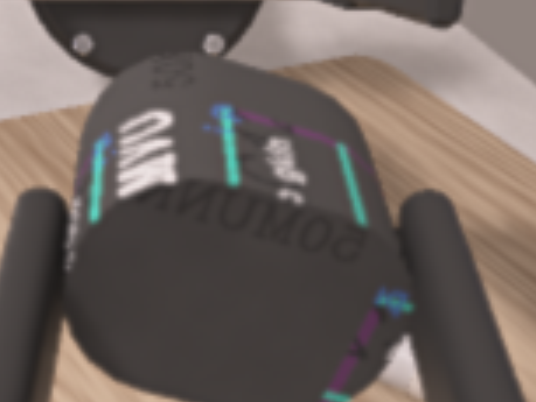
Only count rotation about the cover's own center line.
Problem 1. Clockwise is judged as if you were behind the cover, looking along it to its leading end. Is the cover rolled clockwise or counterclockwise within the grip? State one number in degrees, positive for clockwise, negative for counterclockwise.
19
